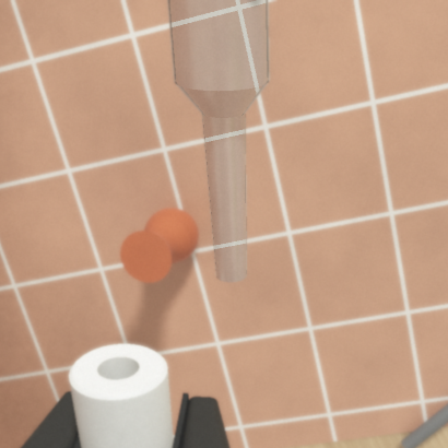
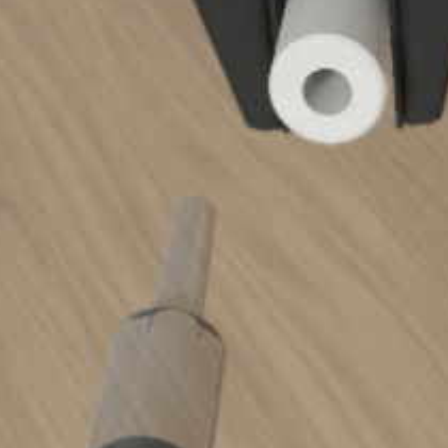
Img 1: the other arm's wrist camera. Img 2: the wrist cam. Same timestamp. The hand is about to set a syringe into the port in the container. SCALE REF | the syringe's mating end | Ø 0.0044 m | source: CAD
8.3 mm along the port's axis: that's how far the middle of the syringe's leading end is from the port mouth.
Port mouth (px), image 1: (118, 368)
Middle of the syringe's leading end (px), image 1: (231, 275)
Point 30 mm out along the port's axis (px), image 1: (81, 85)
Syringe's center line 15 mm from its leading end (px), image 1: (224, 139)
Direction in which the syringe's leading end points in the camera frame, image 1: [0.00, 0.83, 0.56]
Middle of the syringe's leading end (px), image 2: (196, 212)
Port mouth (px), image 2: (327, 92)
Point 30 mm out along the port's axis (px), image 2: (297, 274)
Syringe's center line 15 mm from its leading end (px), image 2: (178, 311)
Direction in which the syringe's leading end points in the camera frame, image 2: [0.00, -0.72, 0.69]
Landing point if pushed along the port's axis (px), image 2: (209, 167)
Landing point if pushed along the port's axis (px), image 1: (232, 338)
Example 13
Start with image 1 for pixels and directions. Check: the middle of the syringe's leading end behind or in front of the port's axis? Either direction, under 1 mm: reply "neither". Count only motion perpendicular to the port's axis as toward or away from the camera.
Behind
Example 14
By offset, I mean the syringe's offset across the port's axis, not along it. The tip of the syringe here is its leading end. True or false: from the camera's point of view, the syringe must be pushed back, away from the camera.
False
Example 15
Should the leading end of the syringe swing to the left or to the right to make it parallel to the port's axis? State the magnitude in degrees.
1.3° left
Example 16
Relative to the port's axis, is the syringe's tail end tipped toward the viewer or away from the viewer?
Away
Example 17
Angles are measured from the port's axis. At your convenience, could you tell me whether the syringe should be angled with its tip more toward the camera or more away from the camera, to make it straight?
Away
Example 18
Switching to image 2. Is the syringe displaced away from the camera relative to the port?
Yes
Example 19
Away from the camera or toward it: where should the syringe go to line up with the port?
Toward it
